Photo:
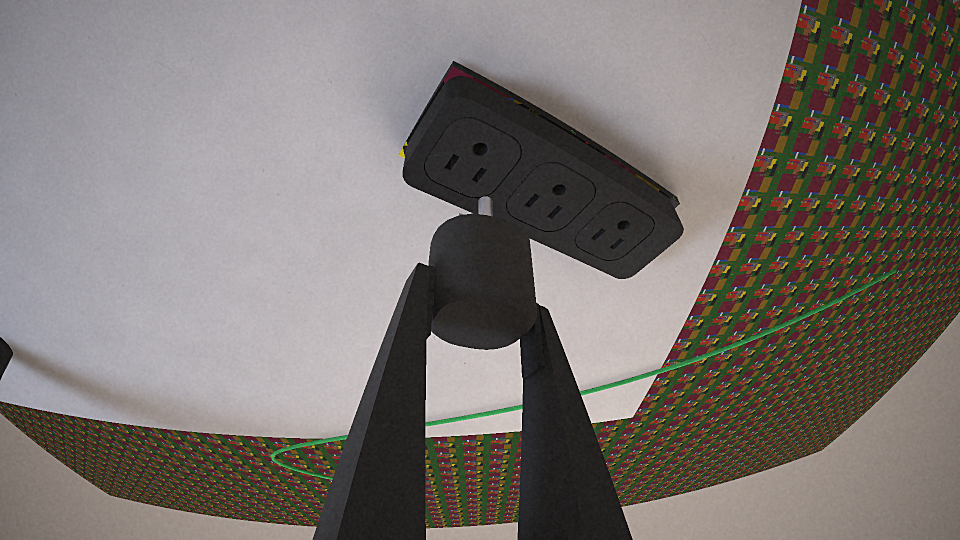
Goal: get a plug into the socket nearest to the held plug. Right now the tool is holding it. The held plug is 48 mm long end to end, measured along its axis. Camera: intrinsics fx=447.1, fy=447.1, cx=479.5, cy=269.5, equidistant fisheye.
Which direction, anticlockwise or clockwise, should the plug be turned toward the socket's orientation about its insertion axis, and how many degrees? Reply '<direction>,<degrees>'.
clockwise,13
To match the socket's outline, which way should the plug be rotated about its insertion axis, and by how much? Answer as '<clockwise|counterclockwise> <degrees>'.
clockwise 13
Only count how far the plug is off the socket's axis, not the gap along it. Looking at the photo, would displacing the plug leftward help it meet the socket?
Yes
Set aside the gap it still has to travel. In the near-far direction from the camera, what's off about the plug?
It's too far from the camera.
